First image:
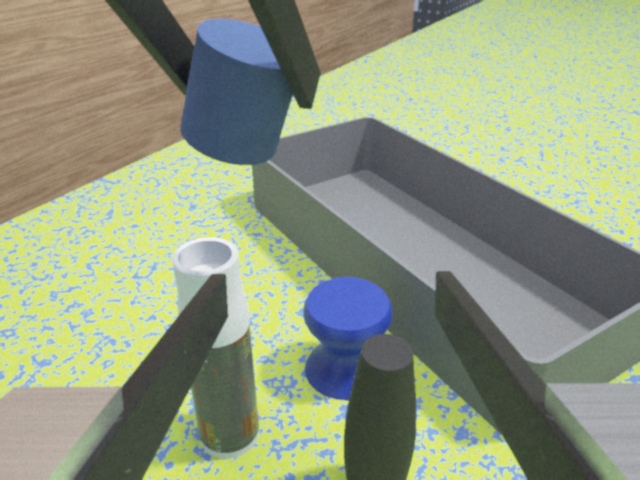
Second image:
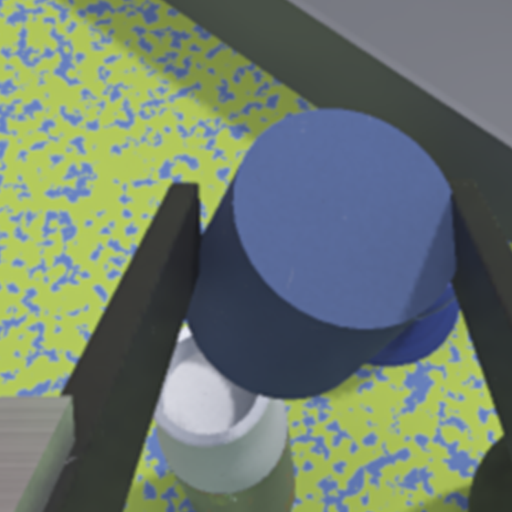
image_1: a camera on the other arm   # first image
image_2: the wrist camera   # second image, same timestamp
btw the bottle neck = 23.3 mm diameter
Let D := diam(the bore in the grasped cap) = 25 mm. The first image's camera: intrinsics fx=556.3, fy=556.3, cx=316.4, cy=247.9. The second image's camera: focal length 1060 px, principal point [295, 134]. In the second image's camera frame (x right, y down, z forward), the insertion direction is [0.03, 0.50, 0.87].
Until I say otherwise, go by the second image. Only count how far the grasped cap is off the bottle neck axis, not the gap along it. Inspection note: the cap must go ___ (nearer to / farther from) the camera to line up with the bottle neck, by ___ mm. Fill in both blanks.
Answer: Farther from, 6.0 mm
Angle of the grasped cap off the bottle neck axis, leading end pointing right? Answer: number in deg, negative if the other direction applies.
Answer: -18
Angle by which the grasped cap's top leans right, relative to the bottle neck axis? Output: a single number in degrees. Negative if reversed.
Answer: 18
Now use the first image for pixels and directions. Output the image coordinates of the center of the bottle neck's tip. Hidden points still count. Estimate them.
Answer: [205, 254]
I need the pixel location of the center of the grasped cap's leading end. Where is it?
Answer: [229, 138]
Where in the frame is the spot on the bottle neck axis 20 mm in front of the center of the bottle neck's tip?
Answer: [198, 206]
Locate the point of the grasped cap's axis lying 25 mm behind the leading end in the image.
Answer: [248, 59]
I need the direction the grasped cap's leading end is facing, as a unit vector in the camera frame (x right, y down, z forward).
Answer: [-0.30, 0.74, 0.60]
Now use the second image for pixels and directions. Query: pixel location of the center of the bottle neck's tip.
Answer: [208, 381]
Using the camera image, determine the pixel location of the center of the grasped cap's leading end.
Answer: [281, 300]
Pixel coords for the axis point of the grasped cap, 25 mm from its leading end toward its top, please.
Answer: [337, 229]
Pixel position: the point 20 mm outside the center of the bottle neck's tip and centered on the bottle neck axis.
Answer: [196, 346]
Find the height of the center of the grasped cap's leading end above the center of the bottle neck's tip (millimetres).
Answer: 47.3 mm
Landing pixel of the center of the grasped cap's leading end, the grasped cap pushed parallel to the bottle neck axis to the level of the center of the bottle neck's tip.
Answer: [291, 394]
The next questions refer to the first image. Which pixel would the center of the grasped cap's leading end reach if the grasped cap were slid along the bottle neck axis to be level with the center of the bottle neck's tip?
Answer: [241, 266]
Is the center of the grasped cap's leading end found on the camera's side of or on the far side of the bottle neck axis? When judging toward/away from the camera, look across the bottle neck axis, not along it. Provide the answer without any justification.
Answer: Camera's side
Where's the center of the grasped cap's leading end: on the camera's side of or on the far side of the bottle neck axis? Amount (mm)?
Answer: Camera's side, 9.7 mm
